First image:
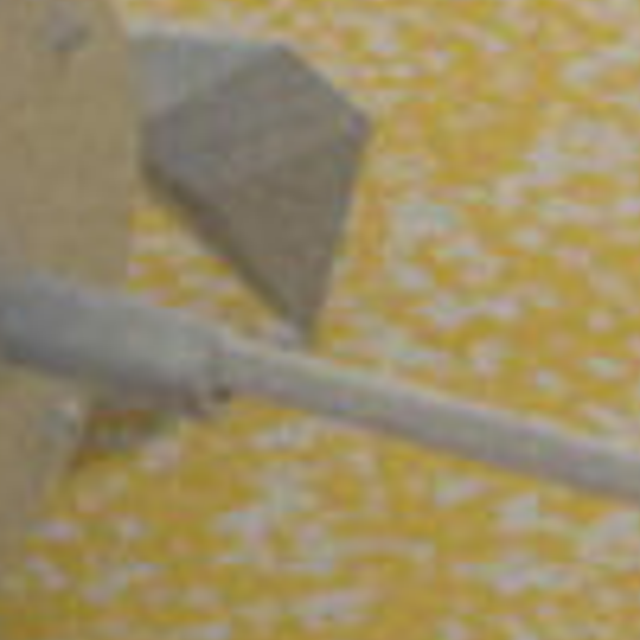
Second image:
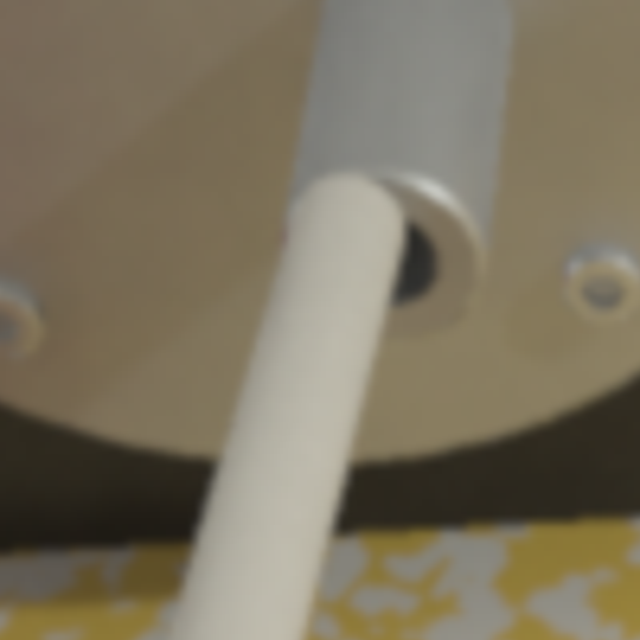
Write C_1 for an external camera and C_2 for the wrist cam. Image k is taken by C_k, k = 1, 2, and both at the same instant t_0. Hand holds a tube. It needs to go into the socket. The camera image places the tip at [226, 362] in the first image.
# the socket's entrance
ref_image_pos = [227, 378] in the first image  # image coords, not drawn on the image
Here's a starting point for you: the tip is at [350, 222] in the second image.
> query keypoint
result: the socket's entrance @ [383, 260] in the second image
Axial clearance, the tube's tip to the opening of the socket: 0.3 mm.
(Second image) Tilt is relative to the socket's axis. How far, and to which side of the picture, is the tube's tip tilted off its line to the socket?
3° to the right
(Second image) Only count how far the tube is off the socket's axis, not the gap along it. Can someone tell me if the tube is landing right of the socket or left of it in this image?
It's landing left of it.
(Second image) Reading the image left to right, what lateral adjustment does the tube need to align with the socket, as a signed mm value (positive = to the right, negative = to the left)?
+2 mm
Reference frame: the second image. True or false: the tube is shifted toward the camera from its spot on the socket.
True
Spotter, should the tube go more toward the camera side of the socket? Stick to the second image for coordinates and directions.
No
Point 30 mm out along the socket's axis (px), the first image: [478, 451]
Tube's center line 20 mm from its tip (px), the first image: [389, 408]
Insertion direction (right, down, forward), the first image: [-0.89, -0.22, 0.40]
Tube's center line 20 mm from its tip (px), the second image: [294, 427]
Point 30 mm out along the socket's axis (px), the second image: [334, 598]
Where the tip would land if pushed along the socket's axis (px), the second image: [350, 219]
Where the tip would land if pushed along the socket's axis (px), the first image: [223, 361]
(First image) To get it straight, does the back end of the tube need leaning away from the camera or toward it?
Away from the camera
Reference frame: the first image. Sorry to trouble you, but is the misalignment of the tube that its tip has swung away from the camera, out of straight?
Yes
